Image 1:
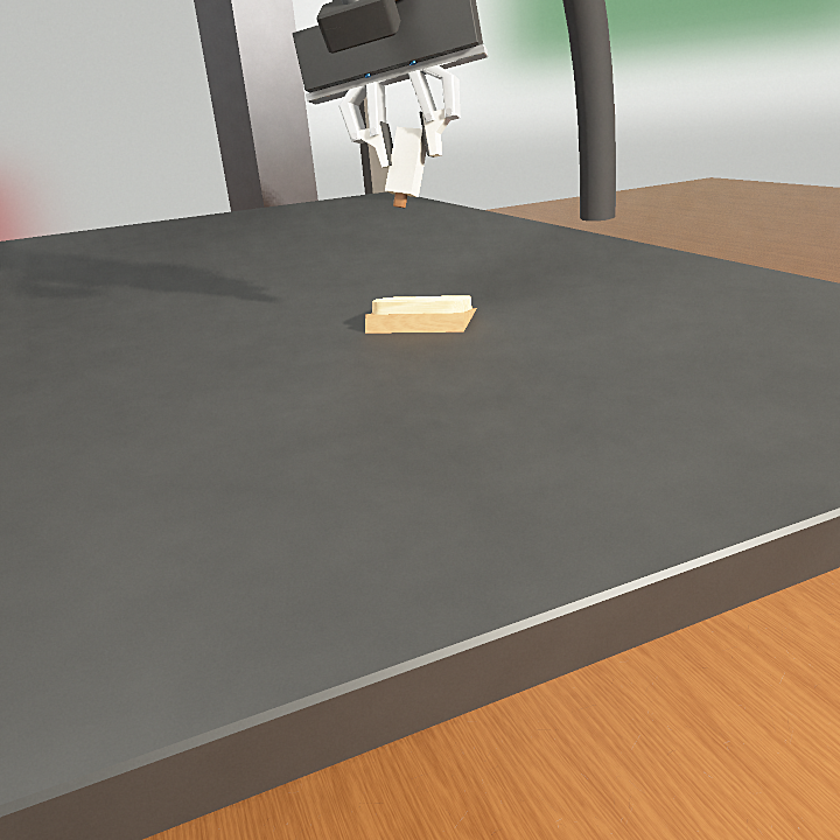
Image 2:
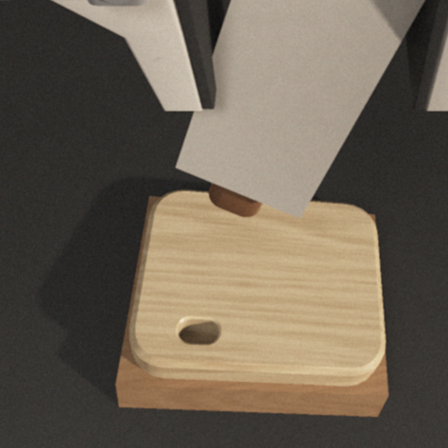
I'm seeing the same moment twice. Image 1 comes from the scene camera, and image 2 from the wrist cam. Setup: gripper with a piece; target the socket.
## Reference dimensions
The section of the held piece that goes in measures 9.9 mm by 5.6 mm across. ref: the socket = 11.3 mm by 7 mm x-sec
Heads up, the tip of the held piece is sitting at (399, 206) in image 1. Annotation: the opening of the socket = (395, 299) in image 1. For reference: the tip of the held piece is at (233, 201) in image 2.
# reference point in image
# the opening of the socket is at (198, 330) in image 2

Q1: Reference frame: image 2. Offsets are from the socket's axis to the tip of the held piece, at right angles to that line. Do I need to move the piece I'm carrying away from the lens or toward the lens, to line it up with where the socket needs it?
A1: I need to move it away from the lens.
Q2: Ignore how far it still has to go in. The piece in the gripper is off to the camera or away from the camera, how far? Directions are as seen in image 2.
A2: To the camera, 2 mm.
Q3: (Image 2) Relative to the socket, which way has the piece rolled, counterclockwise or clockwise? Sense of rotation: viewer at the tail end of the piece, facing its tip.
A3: clockwise
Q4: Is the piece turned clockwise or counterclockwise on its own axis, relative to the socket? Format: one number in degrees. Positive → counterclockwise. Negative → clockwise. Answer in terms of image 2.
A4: -14
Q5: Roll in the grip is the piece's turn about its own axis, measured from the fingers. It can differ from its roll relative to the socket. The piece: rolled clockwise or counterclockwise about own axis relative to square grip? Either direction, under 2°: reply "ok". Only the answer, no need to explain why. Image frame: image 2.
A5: clockwise
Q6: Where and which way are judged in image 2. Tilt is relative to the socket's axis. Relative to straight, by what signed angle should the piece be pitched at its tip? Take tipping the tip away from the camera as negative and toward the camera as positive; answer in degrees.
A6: -5°
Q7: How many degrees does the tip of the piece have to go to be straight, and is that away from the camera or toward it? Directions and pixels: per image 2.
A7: 5°, away from the camera
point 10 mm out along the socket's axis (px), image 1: (395, 286)
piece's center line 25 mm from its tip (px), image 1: (405, 172)
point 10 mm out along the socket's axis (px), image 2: (199, 315)
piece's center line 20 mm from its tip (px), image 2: (266, 128)
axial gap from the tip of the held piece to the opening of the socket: 68 mm
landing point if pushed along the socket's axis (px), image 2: (220, 337)
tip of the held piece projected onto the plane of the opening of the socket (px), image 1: (402, 299)
